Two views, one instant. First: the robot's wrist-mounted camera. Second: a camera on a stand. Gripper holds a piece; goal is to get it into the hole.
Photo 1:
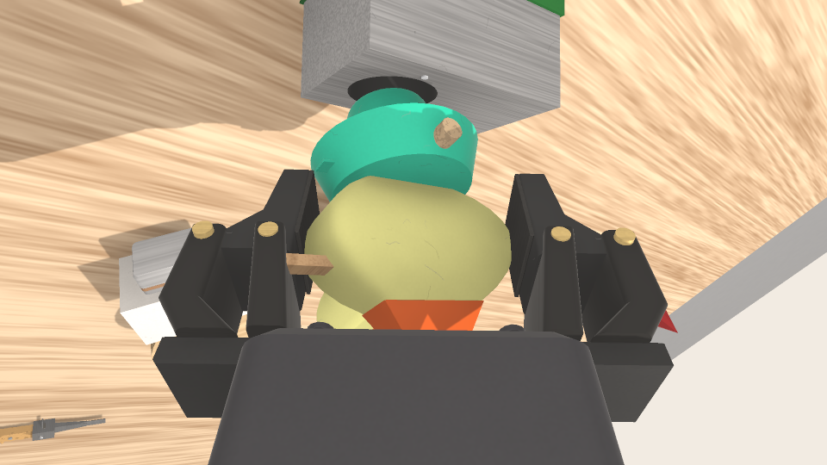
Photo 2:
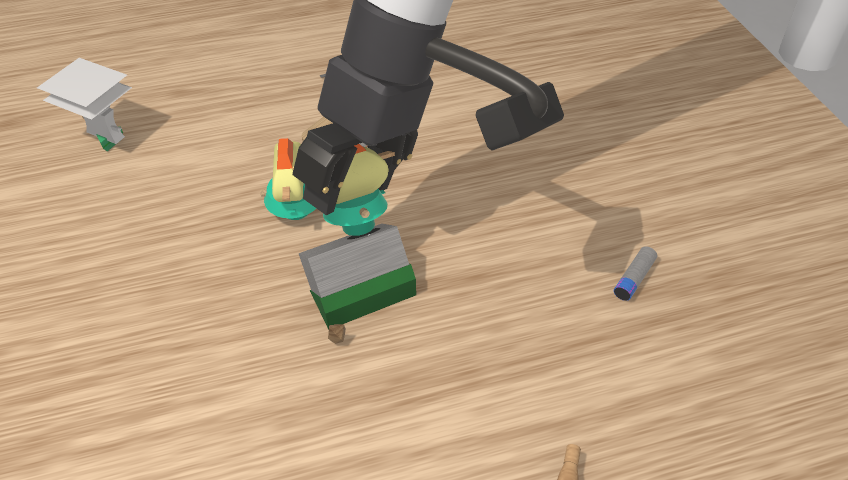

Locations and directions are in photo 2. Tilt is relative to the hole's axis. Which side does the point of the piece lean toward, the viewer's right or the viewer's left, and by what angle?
The viewer's left, 6°
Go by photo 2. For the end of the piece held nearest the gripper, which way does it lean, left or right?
right
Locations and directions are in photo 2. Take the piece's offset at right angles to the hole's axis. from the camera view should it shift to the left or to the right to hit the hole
to the right
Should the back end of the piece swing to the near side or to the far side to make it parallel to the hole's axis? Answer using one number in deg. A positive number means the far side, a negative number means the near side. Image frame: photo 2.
21
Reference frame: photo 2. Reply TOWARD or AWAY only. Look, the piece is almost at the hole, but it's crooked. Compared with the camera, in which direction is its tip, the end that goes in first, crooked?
AWAY
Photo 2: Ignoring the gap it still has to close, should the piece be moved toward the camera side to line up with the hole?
Yes
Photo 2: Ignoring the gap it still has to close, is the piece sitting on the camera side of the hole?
No
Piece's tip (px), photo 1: (387, 114)
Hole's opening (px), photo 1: (392, 93)
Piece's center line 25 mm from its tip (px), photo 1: (400, 183)
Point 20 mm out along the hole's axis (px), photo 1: (391, 158)
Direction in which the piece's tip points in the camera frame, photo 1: [-0.18, -0.90, 0.40]
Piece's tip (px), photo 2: (359, 227)
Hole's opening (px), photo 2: (363, 233)
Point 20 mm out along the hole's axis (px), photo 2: (355, 209)
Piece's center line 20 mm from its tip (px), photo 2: (354, 205)
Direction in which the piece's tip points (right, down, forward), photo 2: [0.13, 0.85, 0.50]
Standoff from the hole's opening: 0.0049 m
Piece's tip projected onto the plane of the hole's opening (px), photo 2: (361, 233)
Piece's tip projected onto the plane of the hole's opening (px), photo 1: (387, 98)
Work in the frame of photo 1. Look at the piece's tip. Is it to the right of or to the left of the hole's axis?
Left
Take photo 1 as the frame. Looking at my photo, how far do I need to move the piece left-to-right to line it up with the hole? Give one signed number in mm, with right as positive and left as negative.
+1.6 mm
